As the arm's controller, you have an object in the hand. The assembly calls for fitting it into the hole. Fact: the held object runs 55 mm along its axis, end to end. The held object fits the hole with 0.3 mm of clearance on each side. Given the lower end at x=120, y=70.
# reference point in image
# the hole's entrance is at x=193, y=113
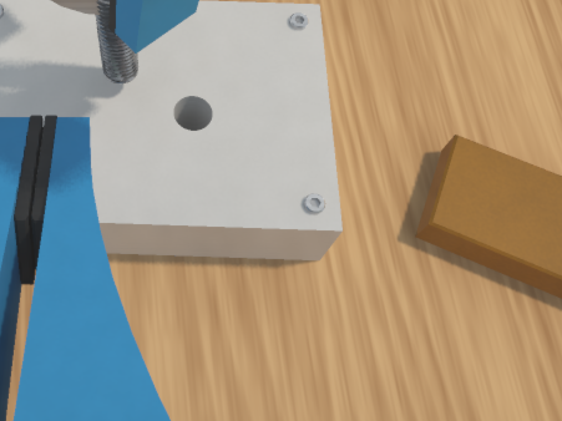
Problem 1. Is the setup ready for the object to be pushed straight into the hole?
No. Swing the object's upper end 5° right and 5° closer to the camera, pivoting on its lower end. Shift the object 16.8 mm right and 5.9 mm closer to the camera. Then guide it straight in.

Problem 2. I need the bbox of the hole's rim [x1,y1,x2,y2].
[173, 96, 212, 130]

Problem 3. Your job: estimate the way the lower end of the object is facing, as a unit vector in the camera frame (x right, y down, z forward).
[0.06, 0.55, 0.83]

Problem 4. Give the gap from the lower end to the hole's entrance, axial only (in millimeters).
5.4

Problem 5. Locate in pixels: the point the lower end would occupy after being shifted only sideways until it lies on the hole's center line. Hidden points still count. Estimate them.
x=195, y=101

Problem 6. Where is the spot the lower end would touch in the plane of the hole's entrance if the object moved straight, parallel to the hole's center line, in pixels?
x=120, y=82

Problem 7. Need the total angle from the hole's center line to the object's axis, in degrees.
7
